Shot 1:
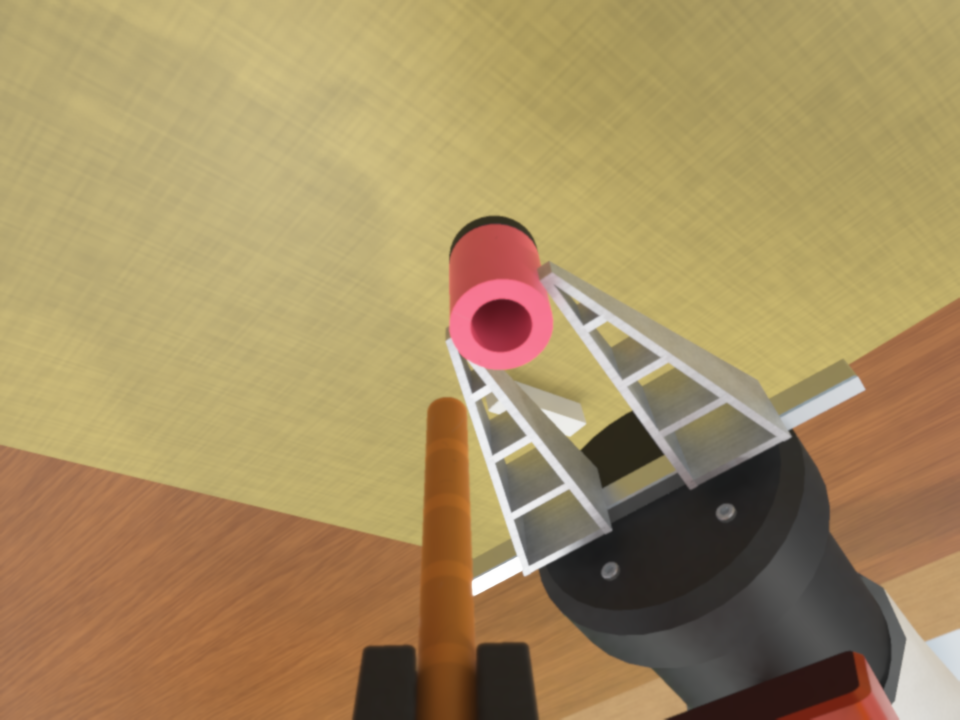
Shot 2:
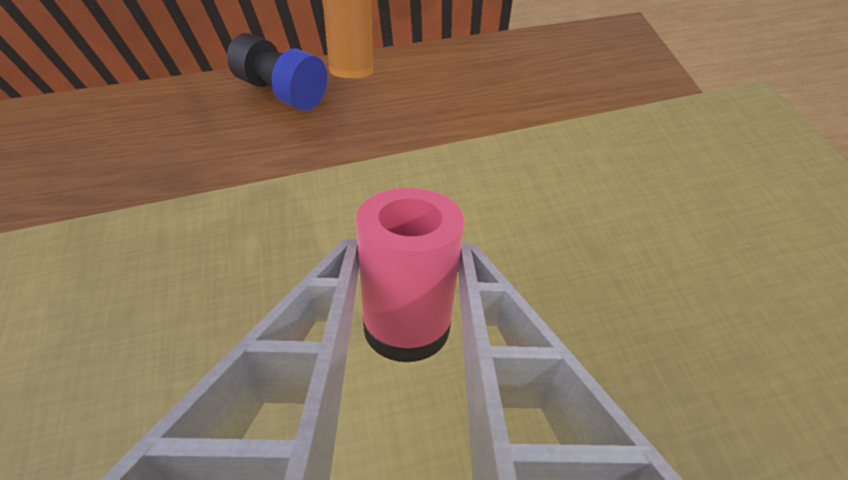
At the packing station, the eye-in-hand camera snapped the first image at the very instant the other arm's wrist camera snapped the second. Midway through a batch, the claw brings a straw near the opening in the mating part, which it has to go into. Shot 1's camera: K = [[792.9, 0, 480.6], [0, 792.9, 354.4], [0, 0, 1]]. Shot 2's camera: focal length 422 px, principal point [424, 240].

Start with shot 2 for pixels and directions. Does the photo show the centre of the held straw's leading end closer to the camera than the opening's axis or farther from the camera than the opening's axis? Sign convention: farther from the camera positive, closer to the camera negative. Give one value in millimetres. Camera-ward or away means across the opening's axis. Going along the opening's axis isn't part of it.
5.7

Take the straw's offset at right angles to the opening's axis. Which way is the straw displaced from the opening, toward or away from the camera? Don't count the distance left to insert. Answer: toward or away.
away
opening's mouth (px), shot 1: [501, 326]
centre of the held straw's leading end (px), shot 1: [447, 413]
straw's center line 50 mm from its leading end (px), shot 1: [446, 618]
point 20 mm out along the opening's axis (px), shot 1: [506, 374]
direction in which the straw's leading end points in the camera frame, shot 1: [-0.04, -0.53, 0.85]
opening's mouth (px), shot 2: [410, 216]
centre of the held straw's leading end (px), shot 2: [351, 70]
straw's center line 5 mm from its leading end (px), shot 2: [349, 41]
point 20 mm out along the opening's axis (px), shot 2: [413, 131]
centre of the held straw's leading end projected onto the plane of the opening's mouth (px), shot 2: [359, 202]
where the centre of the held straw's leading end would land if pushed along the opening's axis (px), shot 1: [447, 338]

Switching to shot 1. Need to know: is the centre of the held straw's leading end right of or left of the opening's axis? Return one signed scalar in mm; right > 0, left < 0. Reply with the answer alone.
-12.5

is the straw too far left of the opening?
yes
